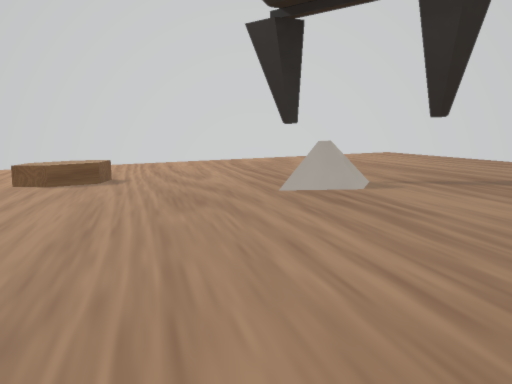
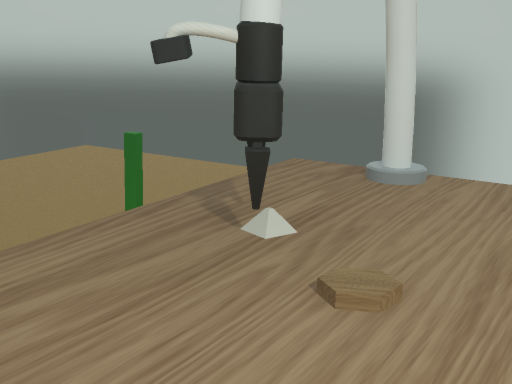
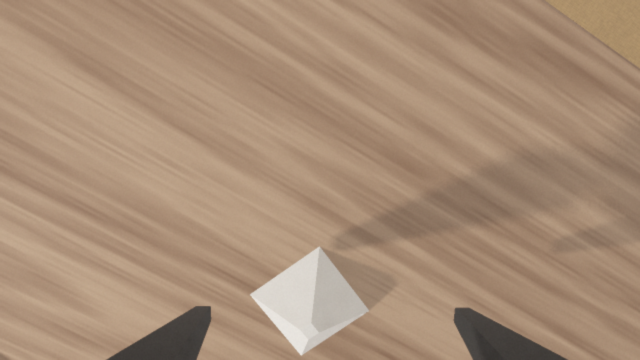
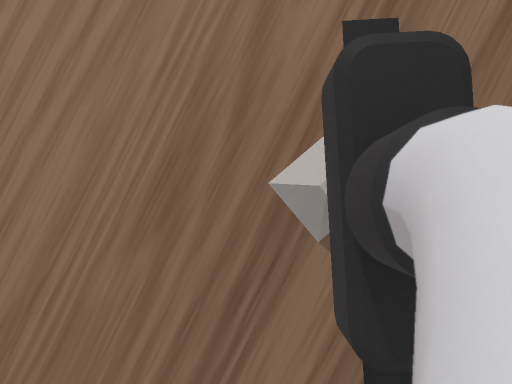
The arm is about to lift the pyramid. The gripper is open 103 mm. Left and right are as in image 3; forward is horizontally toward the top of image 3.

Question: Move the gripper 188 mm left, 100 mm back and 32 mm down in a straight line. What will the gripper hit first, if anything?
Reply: The hexagonal block
